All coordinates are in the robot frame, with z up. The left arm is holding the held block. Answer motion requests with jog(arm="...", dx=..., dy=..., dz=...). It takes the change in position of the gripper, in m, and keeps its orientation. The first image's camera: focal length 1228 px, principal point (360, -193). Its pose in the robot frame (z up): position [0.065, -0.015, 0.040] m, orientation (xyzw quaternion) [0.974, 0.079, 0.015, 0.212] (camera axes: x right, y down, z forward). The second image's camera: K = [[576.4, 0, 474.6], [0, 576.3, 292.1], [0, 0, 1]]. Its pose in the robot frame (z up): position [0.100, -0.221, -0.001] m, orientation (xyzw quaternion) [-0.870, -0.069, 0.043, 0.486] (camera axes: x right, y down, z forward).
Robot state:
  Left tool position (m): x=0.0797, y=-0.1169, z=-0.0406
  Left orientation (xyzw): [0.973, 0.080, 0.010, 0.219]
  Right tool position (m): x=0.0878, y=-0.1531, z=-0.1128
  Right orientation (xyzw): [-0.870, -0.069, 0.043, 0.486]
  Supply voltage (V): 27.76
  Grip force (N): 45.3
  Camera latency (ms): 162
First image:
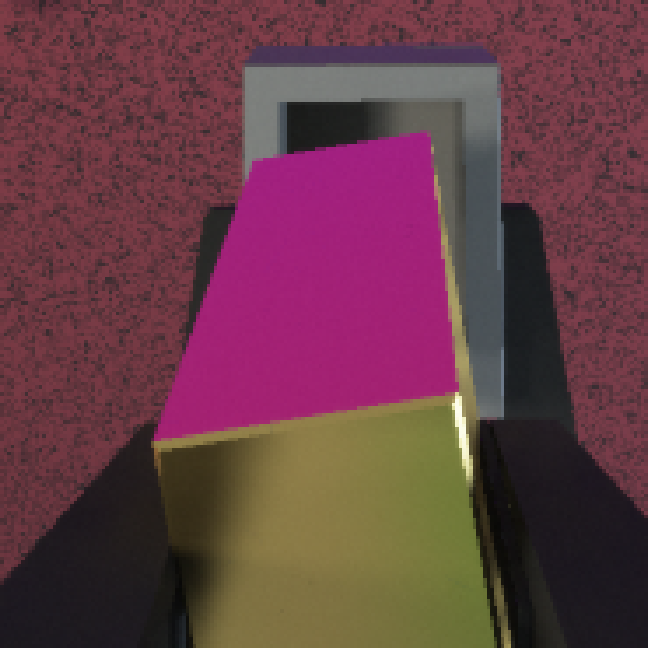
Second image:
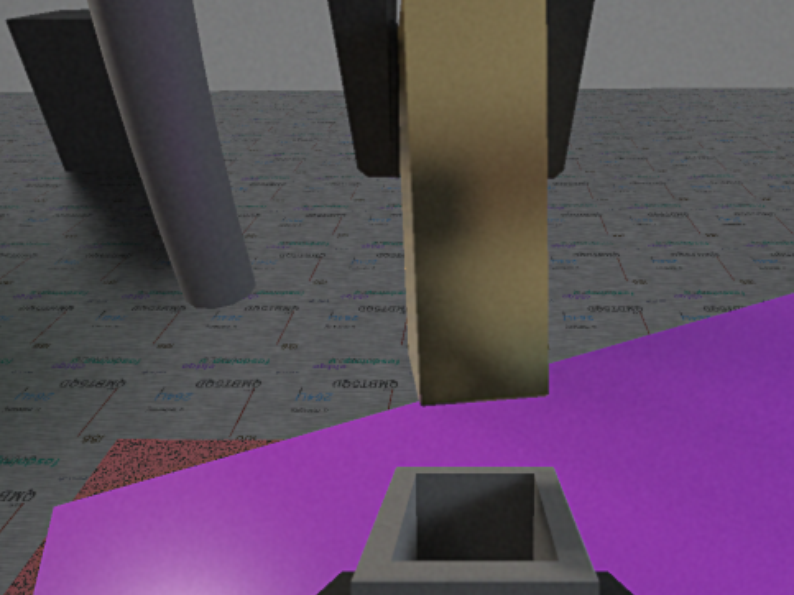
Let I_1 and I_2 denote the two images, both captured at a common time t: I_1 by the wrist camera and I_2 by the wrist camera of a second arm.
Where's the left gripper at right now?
x=0.0797, y=-0.1169, z=-0.0406

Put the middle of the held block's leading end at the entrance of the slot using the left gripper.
jog(arm="left", dx=0.0034, dy=-0.0145, dz=-0.0226)

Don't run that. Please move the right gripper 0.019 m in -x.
jog(arm="right", dx=-0.0190, dy=0.0000, dz=0.0000)
